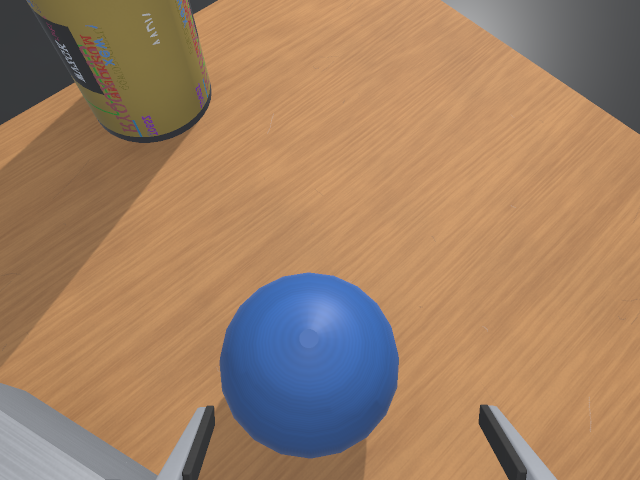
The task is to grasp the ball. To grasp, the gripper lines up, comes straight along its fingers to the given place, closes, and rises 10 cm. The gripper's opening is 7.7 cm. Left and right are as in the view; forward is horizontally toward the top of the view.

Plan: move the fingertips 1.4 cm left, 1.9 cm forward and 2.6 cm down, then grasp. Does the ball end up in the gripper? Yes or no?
Yes

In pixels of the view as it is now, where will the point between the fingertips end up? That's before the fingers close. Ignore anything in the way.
[301, 366]

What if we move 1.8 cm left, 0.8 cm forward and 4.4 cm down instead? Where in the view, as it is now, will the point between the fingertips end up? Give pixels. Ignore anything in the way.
[292, 406]
